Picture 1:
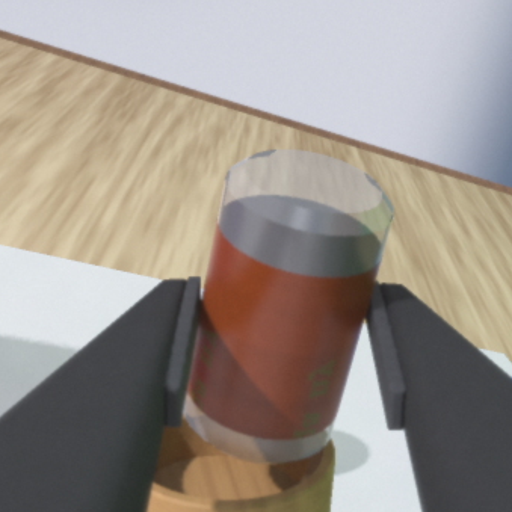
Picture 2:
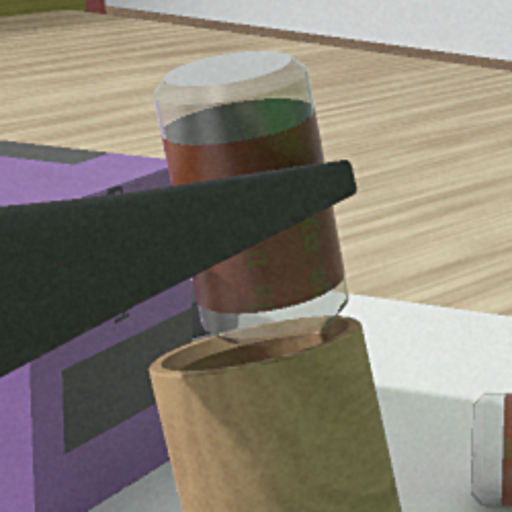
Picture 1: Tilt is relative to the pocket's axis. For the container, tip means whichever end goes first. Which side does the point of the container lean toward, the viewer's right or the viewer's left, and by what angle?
The viewer's left, 8°

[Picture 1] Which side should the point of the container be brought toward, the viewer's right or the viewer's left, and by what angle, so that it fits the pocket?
The viewer's right, 8°

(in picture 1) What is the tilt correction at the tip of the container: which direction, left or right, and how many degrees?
Right, 8°

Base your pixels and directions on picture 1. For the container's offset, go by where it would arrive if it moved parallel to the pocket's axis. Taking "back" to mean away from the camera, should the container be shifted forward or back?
forward

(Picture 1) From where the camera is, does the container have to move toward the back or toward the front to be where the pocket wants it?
front

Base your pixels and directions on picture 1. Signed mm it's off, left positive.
-4 mm

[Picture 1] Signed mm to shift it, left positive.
4 mm

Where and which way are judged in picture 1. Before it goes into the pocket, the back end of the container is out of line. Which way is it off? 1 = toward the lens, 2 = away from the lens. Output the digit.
1

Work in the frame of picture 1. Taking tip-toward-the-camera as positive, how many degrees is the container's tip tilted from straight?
-7 degrees

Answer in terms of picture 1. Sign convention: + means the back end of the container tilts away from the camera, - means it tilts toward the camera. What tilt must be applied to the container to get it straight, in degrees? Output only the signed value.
+7
